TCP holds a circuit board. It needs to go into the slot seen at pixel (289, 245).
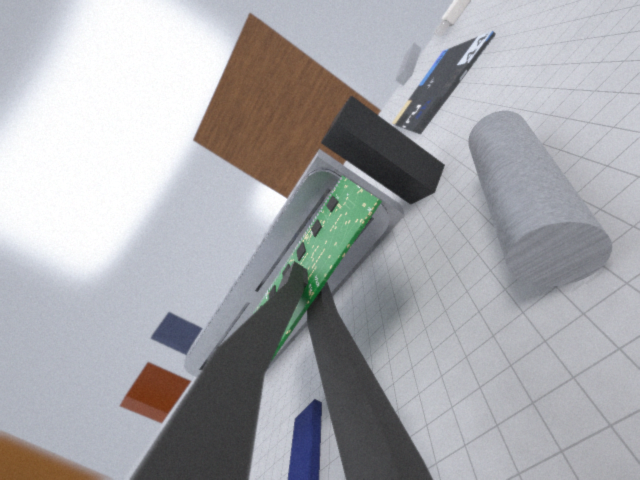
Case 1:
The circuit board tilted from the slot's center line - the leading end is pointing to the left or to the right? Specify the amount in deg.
8° left

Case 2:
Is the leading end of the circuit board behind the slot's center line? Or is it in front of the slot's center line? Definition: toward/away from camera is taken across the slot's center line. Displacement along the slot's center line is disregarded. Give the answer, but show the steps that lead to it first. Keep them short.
Leading end at (296, 247), slot at (289, 245)
Gap along the axis ≈ 26.1 mm
Pushed straight in, it lands at (302, 226)
Its miss has a component of 21.9 px toward the viewer
Scale that way ≈ 1.38 px/mm
Offset = 21.9 / 1.38 = 15.9 mm
So: In front

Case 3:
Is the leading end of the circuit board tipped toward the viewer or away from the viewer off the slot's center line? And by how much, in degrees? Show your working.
Leading end at (296, 247)
50 mm back along its center line: (304, 290)
If it were straight, that would be at (280, 309)
The difference has a component of 21.6 px toward the viewer
At about 1.91 px/mm, that's 21.6 / 1.91 = 11.3 mm
Its tail end leans asin(11.3 / 50) = 13° that way, so its leading end points away from the viewer
So: 13° away
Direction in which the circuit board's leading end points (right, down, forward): [-0.13, -0.32, 0.94]
